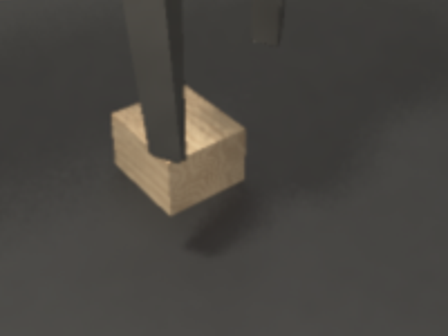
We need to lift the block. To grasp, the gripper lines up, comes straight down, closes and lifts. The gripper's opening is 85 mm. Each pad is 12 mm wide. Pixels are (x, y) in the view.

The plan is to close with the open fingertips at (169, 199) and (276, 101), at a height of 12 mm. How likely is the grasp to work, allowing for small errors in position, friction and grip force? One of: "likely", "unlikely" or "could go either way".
likely
